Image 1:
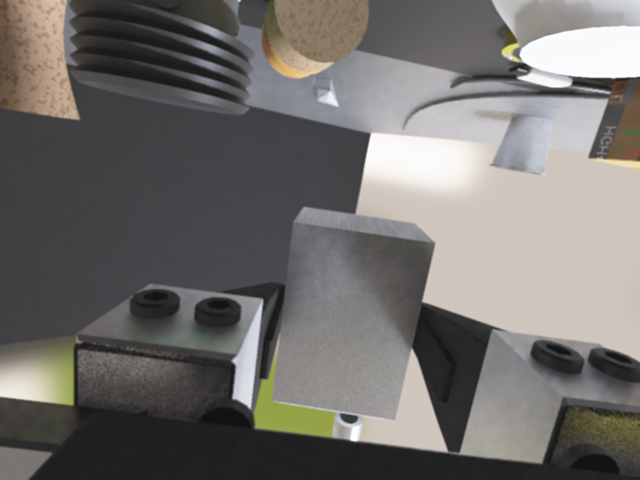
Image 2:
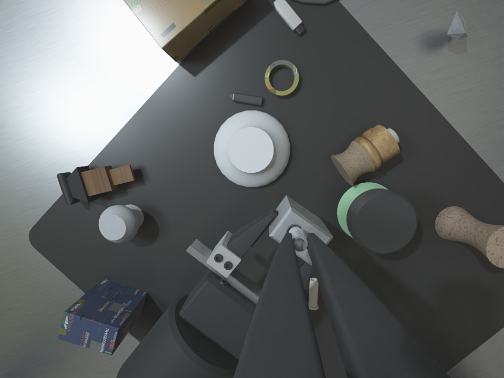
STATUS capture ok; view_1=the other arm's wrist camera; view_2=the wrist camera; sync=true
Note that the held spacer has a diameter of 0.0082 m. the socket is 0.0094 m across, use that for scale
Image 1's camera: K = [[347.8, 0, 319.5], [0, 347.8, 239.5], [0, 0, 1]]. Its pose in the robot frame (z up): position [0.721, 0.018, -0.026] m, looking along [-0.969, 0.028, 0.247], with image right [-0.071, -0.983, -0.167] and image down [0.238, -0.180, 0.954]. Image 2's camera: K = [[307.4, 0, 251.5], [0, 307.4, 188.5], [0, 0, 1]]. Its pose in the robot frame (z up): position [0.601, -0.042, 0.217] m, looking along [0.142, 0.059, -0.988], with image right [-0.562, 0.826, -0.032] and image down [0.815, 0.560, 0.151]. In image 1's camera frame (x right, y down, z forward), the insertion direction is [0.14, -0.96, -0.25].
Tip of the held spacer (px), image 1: [349, 416]
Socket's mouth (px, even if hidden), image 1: [349, 389]
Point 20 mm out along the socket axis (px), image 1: [338, 446]
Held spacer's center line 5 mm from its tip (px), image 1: [346, 429]
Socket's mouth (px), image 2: [295, 232]
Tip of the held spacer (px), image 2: [295, 234]
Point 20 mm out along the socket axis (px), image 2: [298, 242]
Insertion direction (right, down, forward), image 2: [0.06, -0.13, 0.99]
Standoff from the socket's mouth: 10.1 mm
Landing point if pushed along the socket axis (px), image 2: [294, 229]
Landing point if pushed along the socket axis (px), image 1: [354, 387]
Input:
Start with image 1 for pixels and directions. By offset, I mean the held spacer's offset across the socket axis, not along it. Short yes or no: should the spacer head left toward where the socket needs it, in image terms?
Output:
Yes
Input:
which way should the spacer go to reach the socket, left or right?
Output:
left
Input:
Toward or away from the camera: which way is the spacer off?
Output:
Away from the camera
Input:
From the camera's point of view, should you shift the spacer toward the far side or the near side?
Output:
The near side
